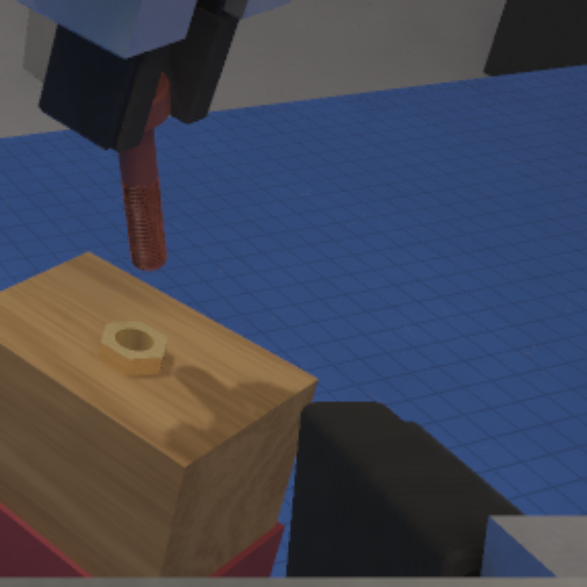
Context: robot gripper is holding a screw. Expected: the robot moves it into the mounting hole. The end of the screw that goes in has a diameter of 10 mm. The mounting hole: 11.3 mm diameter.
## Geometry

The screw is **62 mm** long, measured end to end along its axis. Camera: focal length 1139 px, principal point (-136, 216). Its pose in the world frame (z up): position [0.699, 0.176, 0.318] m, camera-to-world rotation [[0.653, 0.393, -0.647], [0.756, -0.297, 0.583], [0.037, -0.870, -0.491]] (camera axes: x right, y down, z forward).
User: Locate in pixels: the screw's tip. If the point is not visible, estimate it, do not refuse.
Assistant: (149, 259)
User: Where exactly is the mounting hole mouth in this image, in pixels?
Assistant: (134, 339)
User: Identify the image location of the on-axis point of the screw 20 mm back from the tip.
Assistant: (143, 207)
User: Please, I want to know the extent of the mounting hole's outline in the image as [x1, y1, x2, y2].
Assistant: [114, 328, 153, 351]
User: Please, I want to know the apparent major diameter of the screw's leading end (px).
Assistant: 35
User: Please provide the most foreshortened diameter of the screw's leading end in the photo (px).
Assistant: 24
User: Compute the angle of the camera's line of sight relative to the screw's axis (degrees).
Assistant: 44.1
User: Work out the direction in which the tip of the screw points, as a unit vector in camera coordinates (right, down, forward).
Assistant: [0.24, 0.72, 0.65]
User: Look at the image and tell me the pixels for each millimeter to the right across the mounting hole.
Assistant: 3.5
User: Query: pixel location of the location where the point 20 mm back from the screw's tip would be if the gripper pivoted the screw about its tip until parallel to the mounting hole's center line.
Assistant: (160, 196)
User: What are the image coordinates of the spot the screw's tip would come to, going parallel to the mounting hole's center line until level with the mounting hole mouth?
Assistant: (133, 341)
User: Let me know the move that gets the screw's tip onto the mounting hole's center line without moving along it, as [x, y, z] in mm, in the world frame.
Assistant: [-0.4, 0.9, 0.0]
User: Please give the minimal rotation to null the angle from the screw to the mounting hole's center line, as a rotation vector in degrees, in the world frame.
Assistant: [-21, 1, 0]
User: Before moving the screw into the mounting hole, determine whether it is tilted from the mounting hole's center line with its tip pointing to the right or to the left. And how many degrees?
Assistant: 11.4° right
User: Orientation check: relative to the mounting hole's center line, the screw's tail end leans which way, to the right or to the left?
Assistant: left
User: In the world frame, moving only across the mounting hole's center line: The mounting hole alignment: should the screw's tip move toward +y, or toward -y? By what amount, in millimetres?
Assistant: 0.9 mm +y
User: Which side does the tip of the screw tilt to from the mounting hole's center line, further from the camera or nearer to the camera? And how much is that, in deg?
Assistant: 17.2° further
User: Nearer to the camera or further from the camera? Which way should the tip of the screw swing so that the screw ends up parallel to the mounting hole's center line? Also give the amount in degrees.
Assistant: 17.2° nearer
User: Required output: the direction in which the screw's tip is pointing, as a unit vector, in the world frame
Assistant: [0.02, 0.35, -0.94]
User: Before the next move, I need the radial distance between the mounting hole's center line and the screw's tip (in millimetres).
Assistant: 1.0
